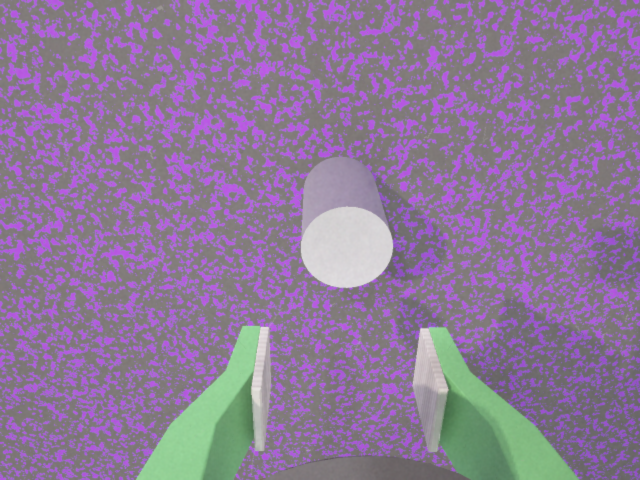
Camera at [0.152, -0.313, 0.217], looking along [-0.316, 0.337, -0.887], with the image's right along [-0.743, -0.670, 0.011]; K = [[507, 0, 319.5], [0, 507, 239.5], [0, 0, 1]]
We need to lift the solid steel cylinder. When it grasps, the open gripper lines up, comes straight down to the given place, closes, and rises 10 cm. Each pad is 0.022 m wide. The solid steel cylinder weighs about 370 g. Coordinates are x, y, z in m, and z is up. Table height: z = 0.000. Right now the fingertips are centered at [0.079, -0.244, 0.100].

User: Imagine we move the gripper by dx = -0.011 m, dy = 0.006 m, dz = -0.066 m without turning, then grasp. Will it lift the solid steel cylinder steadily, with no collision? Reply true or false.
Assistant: false

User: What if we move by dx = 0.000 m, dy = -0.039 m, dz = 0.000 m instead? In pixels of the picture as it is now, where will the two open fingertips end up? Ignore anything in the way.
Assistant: [361, 272] and [520, 274]

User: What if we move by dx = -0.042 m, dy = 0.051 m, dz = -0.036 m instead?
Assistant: [275, 422] and [378, 422]
